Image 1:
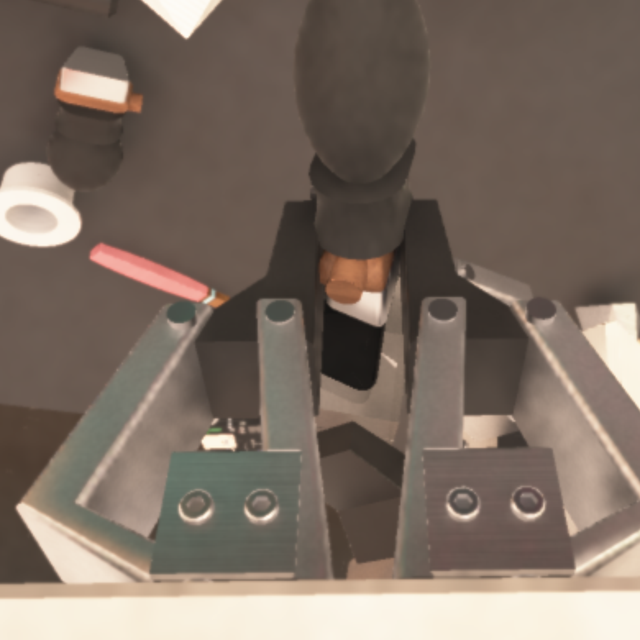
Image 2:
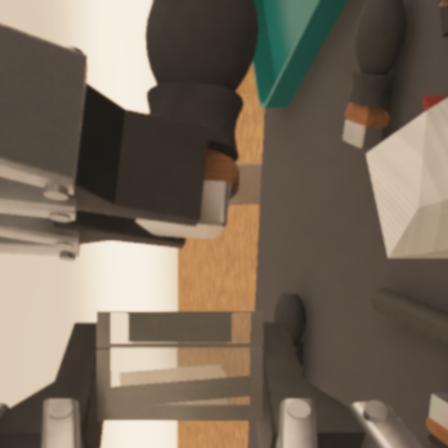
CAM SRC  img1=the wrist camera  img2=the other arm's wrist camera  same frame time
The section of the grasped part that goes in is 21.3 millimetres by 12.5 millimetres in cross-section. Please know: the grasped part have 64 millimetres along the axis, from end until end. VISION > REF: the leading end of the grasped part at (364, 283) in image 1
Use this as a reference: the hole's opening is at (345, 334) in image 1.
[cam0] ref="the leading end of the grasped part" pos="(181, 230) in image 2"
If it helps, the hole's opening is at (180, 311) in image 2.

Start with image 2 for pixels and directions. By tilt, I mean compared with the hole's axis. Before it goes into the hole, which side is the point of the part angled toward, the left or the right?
It's angled toward the left.
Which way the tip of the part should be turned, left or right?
It should be turned to the right.
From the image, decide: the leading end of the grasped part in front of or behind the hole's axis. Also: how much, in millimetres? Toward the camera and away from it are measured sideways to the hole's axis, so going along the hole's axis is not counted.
in front, 1.9 mm
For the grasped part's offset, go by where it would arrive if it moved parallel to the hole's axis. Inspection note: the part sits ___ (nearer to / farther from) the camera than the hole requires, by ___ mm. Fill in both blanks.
Nearer to, 1.9 mm
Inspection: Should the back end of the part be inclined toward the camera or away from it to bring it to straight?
The back end should be inclined 8° toward the camera.
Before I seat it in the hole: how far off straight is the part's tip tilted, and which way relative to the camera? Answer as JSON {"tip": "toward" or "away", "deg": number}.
{"tip": "toward", "deg": 8}
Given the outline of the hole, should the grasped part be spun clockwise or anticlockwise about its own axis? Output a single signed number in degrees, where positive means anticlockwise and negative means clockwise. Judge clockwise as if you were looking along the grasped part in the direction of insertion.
5
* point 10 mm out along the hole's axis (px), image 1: (350, 308)
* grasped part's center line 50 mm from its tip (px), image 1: (362, 61)
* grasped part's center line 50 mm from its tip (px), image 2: (202, 25)
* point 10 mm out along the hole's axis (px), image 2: (180, 269)
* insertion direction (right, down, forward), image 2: [0.00, 1.00, 0.06]
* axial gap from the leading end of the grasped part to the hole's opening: 18.9 mm
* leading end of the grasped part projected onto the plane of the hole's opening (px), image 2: (181, 311)
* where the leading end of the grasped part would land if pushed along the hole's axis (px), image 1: (354, 335)
